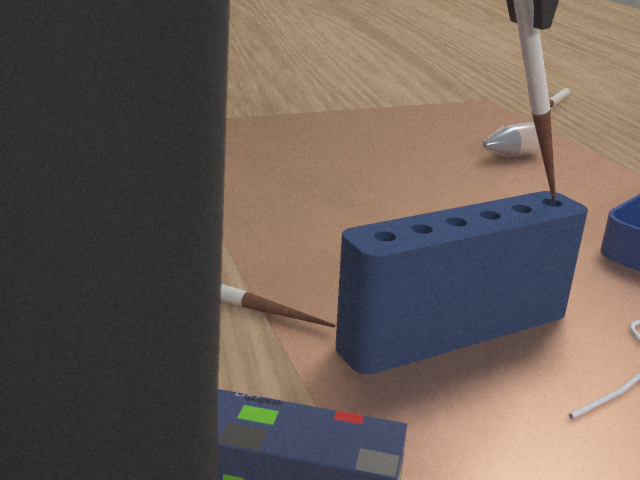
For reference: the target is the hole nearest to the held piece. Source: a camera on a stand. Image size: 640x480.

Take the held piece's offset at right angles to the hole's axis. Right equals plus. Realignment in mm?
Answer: -1 mm
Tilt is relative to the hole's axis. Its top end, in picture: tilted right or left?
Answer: left
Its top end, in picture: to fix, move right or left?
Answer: right
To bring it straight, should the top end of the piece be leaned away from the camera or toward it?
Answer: Lean it 16 degrees away from the camera.
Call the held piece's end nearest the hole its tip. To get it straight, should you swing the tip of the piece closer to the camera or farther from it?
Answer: closer
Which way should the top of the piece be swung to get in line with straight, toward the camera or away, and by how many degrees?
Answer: Away from the camera, 16°
